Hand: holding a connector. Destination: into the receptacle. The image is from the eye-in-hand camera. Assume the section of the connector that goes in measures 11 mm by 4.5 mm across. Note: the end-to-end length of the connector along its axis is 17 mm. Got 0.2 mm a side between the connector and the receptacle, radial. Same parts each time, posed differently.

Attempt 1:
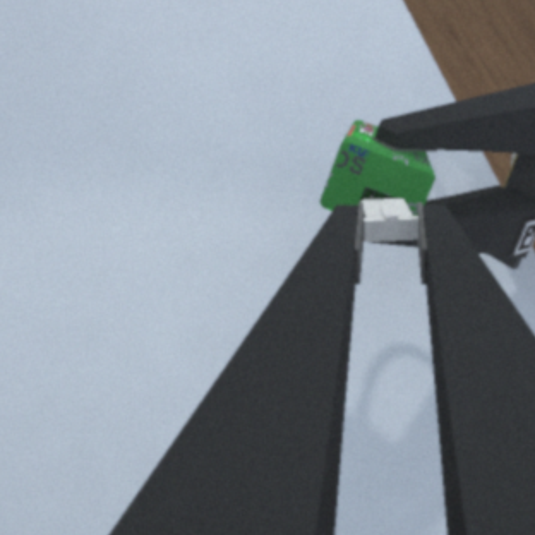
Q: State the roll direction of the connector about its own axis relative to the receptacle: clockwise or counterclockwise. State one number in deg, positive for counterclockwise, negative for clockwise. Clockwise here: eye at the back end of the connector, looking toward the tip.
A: 21
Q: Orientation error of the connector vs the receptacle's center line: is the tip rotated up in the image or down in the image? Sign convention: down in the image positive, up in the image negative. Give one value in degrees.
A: -3
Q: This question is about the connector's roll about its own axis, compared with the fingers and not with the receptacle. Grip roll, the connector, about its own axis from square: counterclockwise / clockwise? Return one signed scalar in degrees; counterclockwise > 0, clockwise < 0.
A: 0
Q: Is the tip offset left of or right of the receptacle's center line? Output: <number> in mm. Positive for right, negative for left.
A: 0
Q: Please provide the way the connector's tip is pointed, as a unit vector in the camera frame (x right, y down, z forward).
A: [-0.14, -0.29, 0.95]
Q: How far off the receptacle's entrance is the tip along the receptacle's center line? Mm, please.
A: Can't tell exactly from nearly end-on: about 0 to 13 mm. A look from the side would settle it.

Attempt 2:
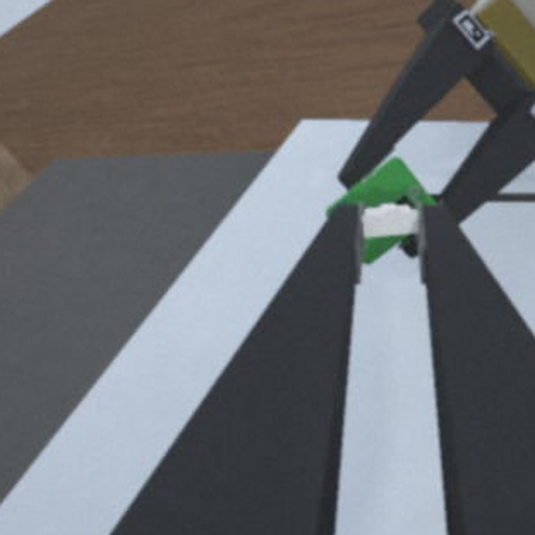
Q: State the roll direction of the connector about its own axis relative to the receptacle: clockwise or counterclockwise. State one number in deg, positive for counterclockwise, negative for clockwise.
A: -33
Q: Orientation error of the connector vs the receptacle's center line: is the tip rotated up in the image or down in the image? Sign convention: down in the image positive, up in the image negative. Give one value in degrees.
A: -2
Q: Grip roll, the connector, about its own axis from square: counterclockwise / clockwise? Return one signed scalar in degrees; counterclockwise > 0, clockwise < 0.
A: 5
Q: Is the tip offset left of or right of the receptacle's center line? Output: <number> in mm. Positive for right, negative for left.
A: -1
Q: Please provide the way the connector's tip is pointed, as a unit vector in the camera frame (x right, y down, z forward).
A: [-0.05, -0.08, 1.00]
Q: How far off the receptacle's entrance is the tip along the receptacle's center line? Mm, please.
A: Can't tell exactly from nearly end-on: about 4 to 20 mm. A look from the side would settle it.

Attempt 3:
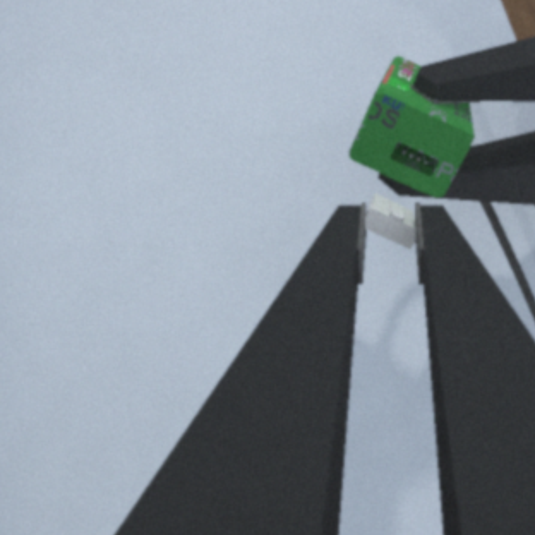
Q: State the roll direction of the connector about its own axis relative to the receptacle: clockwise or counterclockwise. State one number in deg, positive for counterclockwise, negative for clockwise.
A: -1
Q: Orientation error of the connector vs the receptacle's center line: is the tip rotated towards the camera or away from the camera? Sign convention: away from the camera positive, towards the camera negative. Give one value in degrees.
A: 10
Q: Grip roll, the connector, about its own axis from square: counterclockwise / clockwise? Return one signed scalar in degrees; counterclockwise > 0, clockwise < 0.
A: -26
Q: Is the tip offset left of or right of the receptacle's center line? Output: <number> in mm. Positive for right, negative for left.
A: -3
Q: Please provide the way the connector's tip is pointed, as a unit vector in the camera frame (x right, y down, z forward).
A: [0.01, -0.24, 0.97]
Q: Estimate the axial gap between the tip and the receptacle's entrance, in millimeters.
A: 1

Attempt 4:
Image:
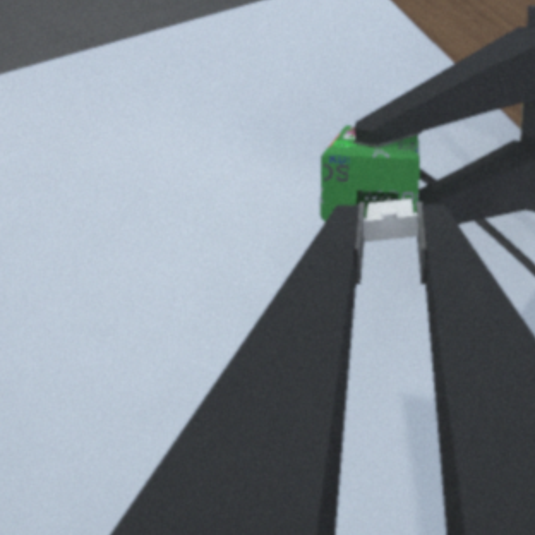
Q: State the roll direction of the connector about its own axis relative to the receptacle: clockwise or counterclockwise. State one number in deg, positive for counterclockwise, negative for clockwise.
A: 9
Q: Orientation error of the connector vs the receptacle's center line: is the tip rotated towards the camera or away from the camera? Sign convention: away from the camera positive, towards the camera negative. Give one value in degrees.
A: 2
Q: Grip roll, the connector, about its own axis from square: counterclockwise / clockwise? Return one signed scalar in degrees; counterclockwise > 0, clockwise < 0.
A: 6
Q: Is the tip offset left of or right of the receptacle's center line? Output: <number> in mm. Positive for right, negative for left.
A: 4
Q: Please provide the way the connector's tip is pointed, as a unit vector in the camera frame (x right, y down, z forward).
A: [0.01, -0.24, 0.97]
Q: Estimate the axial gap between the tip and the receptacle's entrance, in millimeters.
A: 8

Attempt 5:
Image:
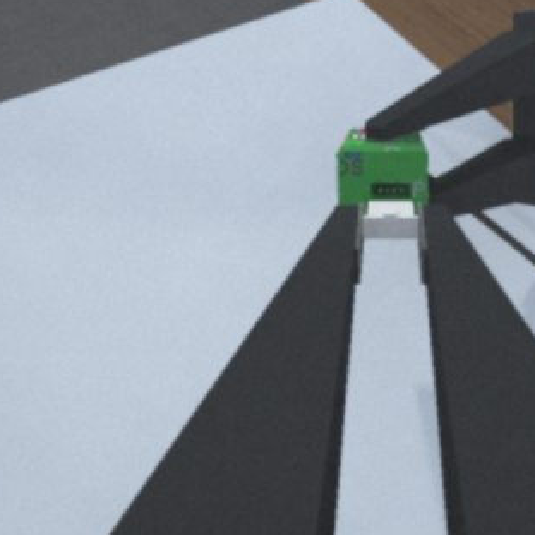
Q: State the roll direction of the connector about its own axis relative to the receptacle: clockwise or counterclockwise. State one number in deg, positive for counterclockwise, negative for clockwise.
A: 0
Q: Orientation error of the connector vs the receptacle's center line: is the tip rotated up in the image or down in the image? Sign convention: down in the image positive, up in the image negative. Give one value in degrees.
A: 0
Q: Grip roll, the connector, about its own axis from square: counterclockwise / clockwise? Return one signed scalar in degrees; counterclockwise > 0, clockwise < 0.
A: 0
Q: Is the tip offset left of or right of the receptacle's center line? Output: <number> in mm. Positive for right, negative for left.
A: 0
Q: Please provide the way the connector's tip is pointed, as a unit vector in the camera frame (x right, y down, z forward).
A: [0.01, -0.24, 0.97]
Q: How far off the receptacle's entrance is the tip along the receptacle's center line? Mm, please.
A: Can't tell exactly from nearly end-on: about 12 to 29 mm. A look from the side would settle it.

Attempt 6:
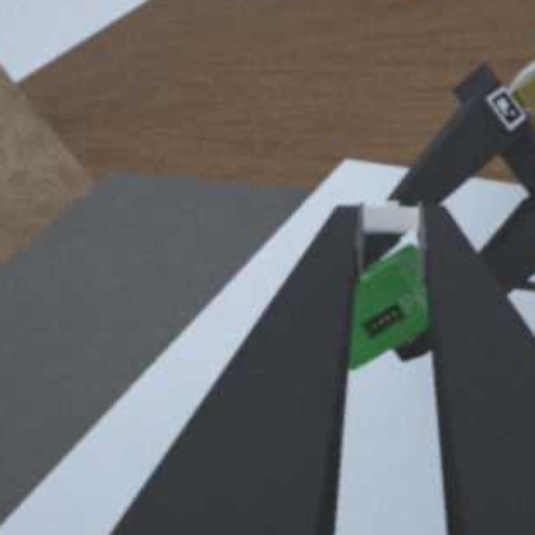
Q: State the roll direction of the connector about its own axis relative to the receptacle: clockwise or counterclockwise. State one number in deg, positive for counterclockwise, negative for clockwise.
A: -33
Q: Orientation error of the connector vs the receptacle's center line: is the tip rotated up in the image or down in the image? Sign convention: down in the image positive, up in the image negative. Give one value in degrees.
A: 8
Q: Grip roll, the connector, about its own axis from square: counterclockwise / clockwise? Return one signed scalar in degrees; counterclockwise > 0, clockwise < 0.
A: -1
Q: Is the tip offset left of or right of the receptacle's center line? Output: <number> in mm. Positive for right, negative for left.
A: 1
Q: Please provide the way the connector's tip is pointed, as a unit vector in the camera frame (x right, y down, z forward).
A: [-0.08, 0.13, 0.99]
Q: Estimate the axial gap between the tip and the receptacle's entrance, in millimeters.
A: 4

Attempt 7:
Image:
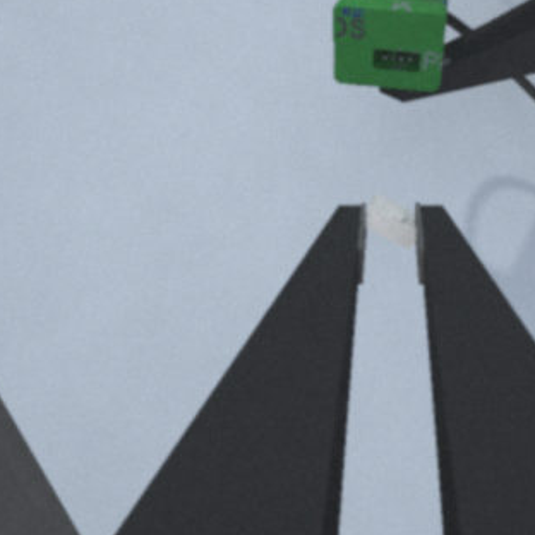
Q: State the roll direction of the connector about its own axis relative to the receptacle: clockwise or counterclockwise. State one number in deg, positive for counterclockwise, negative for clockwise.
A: -23
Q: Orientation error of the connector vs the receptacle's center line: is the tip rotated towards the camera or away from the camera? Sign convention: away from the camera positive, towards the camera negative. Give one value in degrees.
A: 19
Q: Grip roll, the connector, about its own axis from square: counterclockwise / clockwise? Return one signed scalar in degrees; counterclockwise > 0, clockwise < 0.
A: -27
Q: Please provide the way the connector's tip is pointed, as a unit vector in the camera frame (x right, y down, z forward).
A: [0.01, -0.24, 0.97]
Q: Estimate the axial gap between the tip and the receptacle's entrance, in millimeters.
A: 12
